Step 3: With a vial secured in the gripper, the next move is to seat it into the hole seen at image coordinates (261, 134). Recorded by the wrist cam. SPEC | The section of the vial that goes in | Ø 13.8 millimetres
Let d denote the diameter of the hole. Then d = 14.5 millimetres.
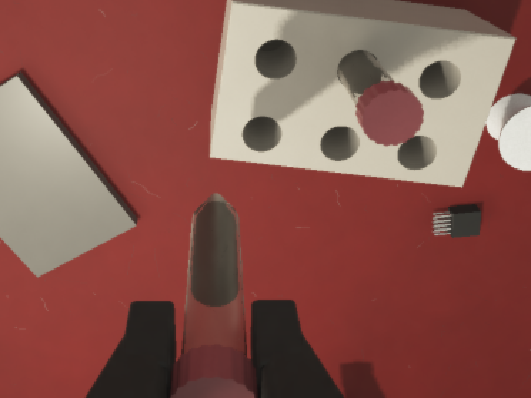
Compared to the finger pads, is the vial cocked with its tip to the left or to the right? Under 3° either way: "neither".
neither

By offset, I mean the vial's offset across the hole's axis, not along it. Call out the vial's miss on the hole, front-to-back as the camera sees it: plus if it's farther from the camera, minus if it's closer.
+3.9 mm

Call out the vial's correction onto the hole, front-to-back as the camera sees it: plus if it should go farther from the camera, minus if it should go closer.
-3.9 mm

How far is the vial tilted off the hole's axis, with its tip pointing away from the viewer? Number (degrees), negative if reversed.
0

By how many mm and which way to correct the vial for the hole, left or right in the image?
17.1 mm right

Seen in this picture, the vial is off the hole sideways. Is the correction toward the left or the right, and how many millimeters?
Toward the right, 17.1 mm

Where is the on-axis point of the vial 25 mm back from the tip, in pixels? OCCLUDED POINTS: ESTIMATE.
x=215, y=249

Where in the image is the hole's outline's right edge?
x=281, y=132

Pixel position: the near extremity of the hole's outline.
x=260, y=116

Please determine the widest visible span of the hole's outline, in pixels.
40

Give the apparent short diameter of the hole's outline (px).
35

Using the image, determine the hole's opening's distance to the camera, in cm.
19.8 cm

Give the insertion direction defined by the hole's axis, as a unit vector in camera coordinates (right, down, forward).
[0.02, -0.38, 0.92]

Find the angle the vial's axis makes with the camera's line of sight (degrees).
33

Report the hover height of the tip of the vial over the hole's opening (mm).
33.8

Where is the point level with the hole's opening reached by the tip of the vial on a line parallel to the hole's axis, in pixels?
x=216, y=146

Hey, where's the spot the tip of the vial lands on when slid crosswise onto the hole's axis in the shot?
x=270, y=183

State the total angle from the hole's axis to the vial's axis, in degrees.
0
